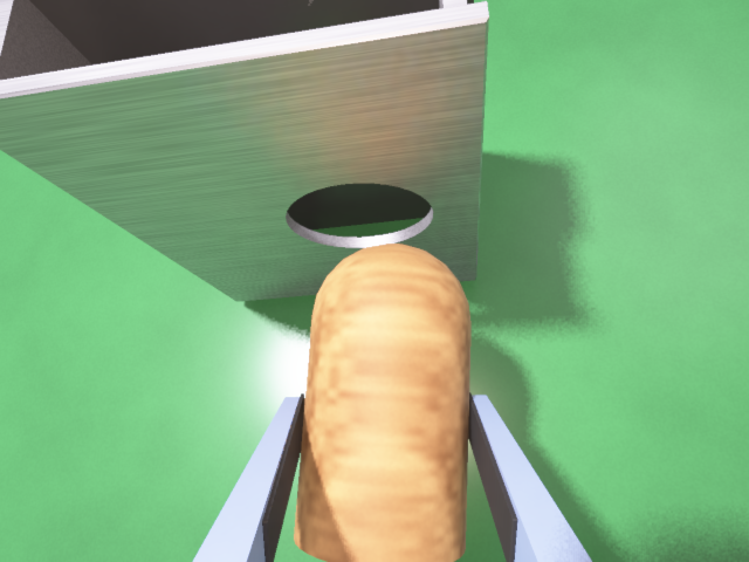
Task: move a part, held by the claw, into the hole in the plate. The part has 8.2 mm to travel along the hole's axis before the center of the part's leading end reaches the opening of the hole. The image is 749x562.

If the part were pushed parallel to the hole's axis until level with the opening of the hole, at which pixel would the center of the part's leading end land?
(393, 210)
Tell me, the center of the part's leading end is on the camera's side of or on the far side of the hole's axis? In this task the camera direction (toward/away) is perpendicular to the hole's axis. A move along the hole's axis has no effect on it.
Camera's side
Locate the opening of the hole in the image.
(360, 219)
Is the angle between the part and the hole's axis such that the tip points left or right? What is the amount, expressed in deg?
Right, 6 deg
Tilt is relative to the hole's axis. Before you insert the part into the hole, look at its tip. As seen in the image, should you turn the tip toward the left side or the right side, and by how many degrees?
The left side, 6 degrees
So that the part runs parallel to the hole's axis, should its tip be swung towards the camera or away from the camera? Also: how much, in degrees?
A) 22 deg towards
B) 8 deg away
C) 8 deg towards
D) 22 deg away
B
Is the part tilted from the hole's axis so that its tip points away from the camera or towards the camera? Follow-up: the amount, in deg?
Towards, 8 deg
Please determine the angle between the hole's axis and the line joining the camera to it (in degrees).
65 deg
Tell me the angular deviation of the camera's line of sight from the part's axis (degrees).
76 deg
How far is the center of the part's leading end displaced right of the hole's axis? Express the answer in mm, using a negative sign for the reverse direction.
7.1
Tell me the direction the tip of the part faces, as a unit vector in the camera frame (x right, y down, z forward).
[0.06, -0.98, 0.18]
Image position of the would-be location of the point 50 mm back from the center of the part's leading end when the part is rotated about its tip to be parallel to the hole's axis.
(410, 517)
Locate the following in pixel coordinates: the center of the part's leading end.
(395, 247)
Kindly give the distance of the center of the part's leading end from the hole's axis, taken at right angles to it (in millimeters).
7.9 mm
